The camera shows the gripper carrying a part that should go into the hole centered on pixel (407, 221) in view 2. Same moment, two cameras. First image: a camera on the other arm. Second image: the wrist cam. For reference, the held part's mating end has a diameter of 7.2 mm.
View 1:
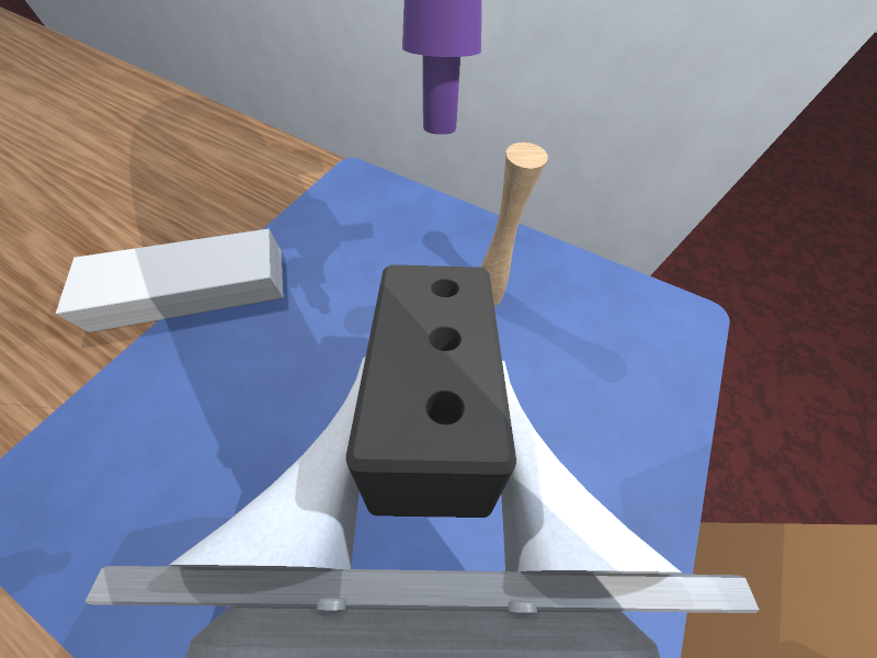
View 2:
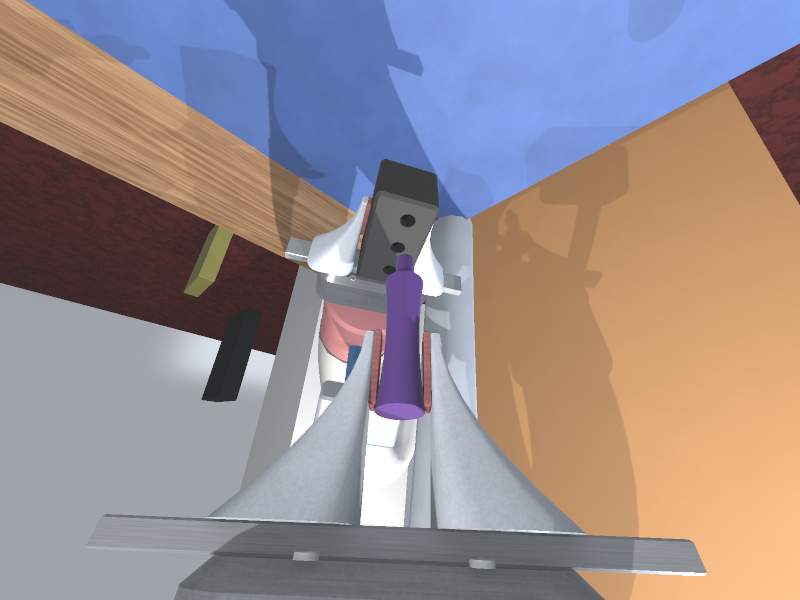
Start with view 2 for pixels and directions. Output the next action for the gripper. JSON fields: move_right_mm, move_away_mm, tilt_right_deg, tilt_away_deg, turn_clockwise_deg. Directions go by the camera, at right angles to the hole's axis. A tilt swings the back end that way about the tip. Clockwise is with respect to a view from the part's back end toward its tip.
{"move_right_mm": 0.4, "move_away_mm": 8.5, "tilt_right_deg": 0, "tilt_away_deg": 0, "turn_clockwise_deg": 0}
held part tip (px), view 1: (439, 129)
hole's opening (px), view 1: (445, 287)
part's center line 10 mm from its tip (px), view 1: (441, 71)
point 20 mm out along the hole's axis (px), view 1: (448, 222)
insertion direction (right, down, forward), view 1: [-0.03, 0.67, 0.74]
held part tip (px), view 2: (405, 260)
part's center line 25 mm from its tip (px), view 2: (403, 307)
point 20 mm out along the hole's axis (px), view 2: (406, 247)
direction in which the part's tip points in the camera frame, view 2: [0.03, -0.79, 0.61]
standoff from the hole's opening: 37 mm
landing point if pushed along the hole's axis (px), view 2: (407, 206)
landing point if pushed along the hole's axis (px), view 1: (436, 269)
